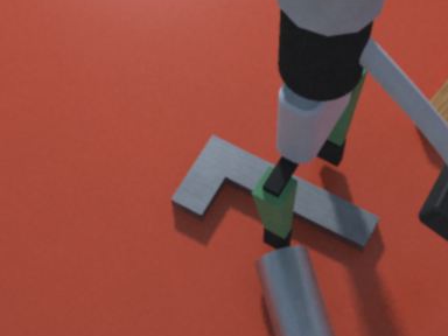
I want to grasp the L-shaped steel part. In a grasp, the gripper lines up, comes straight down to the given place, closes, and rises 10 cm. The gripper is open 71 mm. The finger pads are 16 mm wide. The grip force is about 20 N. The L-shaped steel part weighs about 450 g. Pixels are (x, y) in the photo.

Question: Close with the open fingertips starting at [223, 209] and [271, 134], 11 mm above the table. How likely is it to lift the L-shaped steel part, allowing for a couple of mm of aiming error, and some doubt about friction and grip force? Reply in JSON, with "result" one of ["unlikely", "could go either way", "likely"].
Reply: {"result": "could go either way"}
